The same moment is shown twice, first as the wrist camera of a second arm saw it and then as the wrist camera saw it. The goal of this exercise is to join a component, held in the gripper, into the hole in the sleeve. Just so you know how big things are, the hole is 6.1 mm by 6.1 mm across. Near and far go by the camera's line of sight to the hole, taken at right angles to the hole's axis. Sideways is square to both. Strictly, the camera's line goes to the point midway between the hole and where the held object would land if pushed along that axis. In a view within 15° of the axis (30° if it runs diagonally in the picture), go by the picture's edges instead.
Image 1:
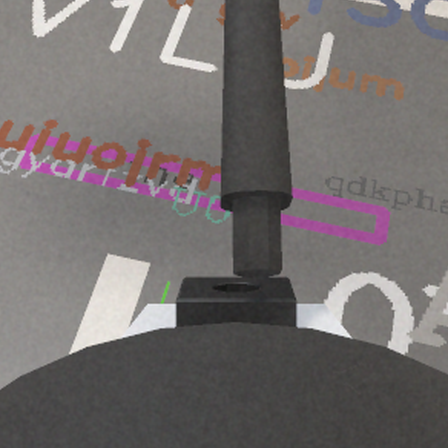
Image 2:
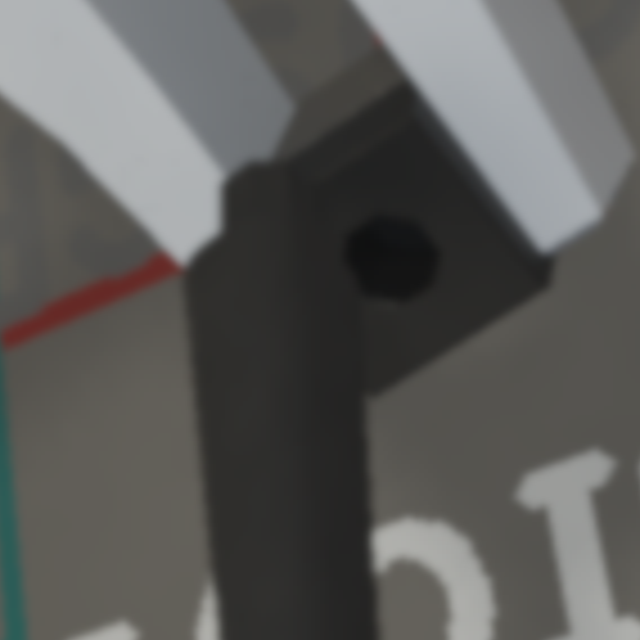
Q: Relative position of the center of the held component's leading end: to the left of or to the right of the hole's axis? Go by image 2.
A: Left
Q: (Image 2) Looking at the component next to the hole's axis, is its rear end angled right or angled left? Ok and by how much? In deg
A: Right, 18°
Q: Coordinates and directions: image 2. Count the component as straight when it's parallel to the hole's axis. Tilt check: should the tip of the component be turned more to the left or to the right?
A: right
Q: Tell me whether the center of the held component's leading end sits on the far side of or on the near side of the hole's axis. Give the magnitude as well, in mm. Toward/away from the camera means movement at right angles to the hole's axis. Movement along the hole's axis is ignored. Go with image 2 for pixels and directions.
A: Near side, 3 mm
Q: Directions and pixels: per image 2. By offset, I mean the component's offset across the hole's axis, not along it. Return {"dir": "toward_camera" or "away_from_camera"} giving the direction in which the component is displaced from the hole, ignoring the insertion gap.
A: {"dir": "toward_camera"}
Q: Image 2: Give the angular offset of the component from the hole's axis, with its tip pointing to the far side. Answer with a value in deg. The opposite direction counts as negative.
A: -10
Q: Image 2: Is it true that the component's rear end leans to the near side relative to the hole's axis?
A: No
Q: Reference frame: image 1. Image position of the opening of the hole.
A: [236, 287]
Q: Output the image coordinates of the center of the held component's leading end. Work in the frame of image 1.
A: [257, 273]
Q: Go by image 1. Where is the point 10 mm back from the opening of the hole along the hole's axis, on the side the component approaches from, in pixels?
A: [236, 212]
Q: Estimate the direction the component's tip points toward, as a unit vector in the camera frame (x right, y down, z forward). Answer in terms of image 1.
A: [0.02, 0.97, -0.25]
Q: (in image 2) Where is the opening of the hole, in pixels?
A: [390, 261]
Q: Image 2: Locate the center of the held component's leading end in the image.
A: [264, 195]
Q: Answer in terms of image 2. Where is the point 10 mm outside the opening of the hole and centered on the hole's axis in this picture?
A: [368, 327]
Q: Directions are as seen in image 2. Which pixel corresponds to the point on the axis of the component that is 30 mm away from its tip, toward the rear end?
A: [290, 533]
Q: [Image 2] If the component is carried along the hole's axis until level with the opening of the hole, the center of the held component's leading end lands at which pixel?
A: [274, 174]
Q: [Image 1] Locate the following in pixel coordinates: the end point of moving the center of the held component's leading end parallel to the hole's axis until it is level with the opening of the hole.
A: [257, 302]
